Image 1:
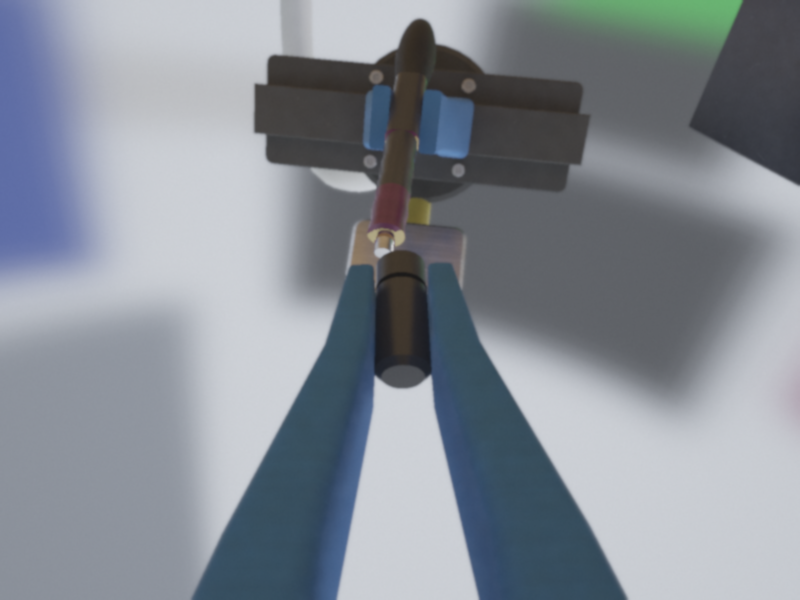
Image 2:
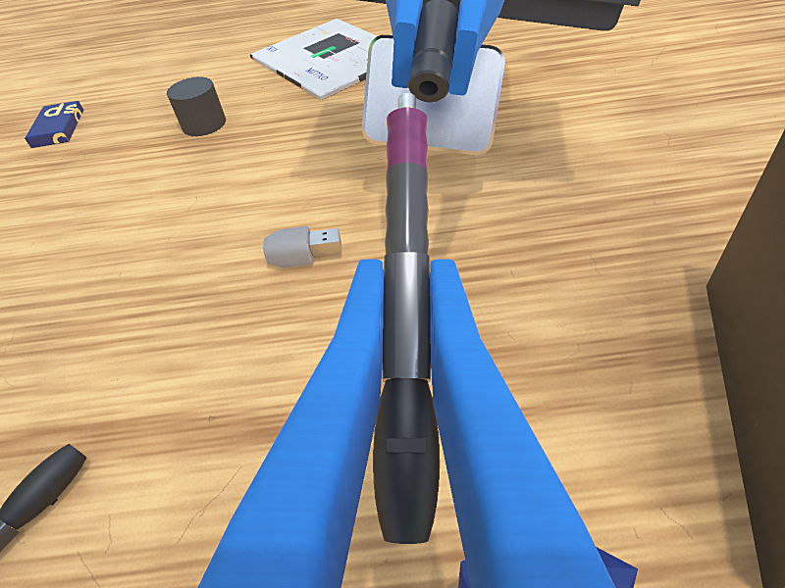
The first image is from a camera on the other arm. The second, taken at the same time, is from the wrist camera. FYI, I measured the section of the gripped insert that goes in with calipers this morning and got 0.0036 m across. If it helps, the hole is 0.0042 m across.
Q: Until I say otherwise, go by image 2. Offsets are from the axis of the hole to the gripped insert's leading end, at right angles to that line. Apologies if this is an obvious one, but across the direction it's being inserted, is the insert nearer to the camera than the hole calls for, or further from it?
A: nearer

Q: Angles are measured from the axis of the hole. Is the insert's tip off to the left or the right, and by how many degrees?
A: The left, 8°

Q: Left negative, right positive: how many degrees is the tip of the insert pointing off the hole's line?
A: -8°

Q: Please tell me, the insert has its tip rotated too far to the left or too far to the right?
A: Too far to the left.

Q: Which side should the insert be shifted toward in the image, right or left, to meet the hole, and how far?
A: Right, 4.0 mm

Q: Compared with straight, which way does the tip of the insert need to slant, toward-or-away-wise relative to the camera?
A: Away from the camera

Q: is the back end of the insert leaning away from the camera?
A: yes
